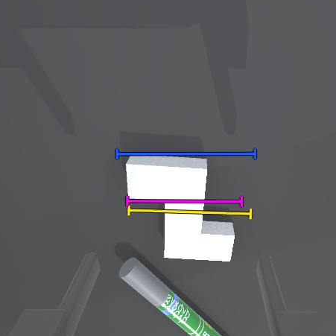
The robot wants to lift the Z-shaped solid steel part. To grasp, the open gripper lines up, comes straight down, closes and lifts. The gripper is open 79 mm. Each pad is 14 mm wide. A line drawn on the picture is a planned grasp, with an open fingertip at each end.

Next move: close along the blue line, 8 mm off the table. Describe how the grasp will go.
It slips out as the fingers close.
